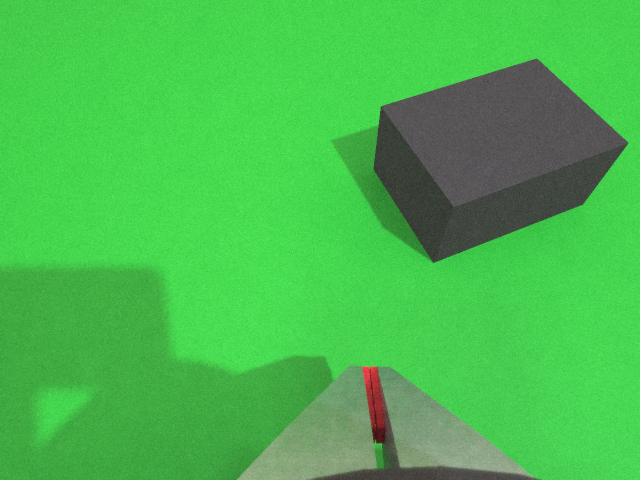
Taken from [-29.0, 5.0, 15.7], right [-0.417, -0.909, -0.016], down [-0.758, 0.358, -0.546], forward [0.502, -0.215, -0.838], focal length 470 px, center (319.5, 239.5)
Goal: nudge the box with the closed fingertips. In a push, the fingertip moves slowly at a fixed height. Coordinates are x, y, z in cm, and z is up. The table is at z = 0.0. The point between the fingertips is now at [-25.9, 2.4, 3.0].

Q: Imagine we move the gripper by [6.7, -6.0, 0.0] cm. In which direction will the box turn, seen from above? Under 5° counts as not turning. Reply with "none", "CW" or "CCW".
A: CW

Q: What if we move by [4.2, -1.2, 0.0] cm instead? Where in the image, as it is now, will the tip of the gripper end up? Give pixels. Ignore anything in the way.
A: [342, 240]

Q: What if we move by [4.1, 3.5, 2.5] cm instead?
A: [178, 254]

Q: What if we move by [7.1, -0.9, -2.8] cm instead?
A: [300, 226]

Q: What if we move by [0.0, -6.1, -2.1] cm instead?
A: [525, 316]
